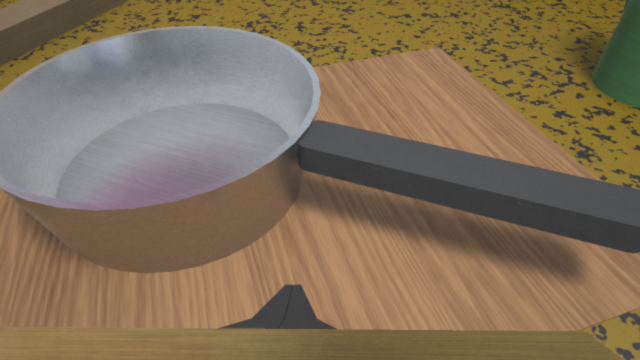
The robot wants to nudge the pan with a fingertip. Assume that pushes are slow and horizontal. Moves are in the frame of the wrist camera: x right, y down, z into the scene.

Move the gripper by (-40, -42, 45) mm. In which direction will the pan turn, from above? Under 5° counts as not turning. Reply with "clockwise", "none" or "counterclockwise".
none

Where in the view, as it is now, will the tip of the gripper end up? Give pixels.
(213, 180)

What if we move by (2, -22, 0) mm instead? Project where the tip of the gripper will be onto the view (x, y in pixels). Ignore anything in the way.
(299, 237)
